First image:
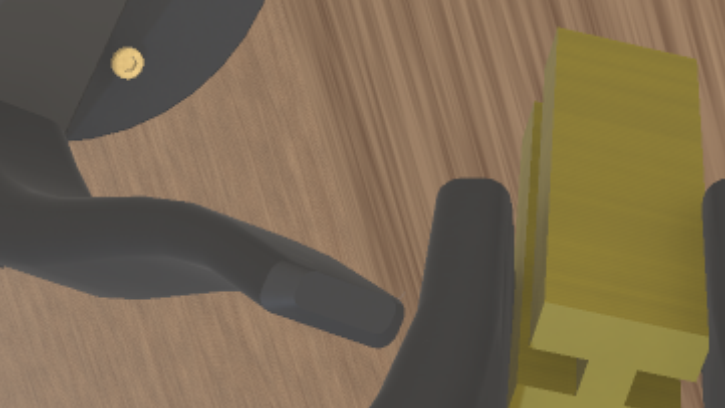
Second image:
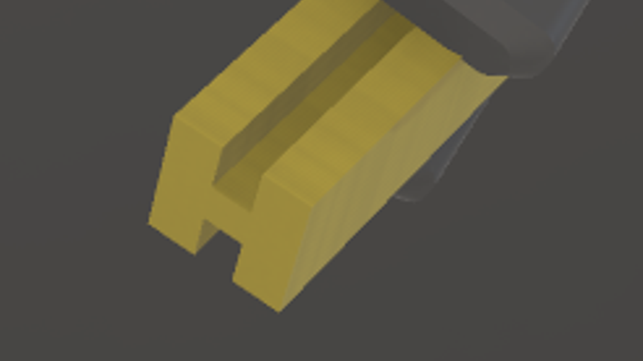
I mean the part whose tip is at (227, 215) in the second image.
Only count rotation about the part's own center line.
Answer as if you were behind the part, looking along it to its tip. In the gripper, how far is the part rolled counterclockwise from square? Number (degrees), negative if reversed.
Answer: -15.6

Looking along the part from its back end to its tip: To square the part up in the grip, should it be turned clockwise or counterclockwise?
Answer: counterclockwise

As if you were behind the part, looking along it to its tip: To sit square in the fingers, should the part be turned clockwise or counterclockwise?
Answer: counterclockwise

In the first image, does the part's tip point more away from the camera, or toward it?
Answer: away
